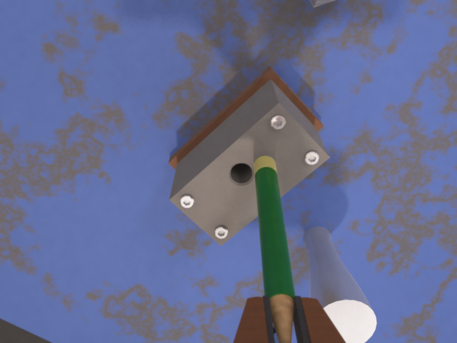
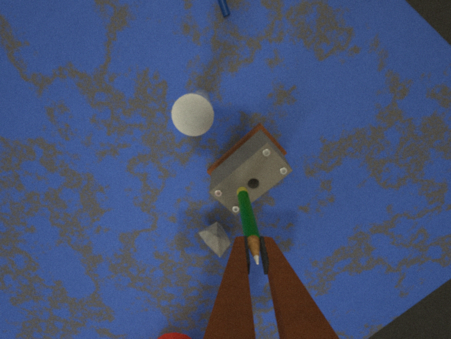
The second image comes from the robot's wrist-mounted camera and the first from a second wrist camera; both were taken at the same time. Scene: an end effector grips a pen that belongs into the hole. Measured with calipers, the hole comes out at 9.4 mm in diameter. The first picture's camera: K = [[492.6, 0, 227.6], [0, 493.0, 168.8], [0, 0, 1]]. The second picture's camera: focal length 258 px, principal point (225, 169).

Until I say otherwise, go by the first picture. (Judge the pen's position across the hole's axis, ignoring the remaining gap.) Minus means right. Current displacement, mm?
-10.1 mm

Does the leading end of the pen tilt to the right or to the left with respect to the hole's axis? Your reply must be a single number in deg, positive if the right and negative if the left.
+1.6

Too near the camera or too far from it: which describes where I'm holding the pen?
Too near the camera.

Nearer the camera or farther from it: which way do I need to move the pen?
Farther from it.

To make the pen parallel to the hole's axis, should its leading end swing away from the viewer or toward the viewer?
away
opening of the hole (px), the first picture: (241, 174)
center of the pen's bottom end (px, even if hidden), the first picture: (264, 163)
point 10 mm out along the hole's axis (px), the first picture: (242, 184)
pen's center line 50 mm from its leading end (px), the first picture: (273, 243)
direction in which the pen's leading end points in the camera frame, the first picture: [0.00, -0.53, 0.85]
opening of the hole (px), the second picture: (253, 184)
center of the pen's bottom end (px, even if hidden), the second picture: (242, 191)
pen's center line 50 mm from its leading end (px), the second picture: (248, 219)
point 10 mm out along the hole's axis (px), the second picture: (254, 190)
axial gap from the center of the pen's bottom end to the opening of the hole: 2.2 mm
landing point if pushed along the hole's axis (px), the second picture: (241, 190)
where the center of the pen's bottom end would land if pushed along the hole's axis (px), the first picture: (264, 161)
